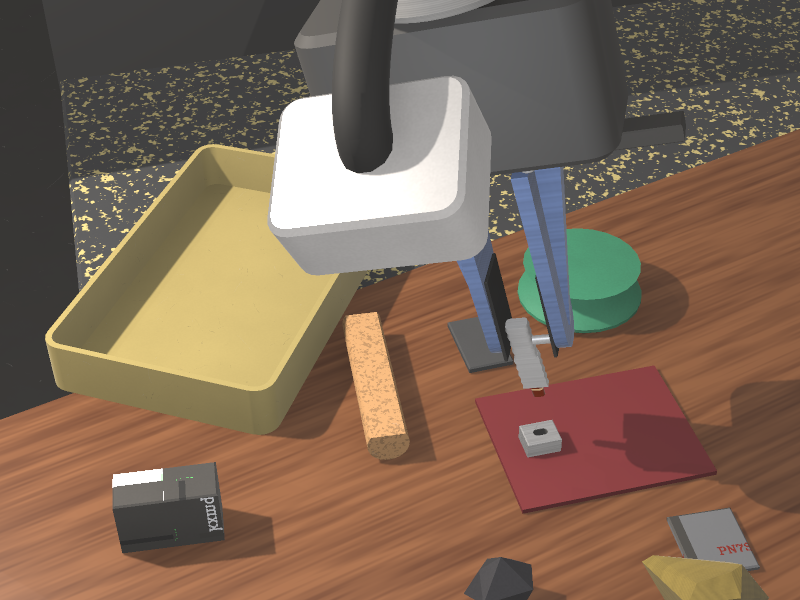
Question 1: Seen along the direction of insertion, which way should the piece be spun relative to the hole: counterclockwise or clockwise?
It should be spun counterclockwise.
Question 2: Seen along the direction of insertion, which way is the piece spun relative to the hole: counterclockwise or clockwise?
It's spun clockwise.
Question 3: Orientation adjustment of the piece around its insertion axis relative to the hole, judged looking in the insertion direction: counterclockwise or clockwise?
counterclockwise
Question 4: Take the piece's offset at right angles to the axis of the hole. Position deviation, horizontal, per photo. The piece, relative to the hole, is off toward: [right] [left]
Left
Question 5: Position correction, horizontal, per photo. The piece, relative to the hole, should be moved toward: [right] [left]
Right
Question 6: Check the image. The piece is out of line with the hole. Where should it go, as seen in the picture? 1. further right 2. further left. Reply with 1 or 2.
1
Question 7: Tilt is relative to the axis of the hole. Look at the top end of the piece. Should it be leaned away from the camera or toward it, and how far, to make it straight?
Away from the camera, 5 degrees
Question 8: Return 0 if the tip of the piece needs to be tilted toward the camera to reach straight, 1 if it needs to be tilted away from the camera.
0
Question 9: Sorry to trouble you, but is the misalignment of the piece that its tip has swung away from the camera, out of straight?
Yes
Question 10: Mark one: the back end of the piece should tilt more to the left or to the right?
right
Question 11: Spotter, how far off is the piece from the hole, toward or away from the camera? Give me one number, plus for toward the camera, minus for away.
-3.4 mm
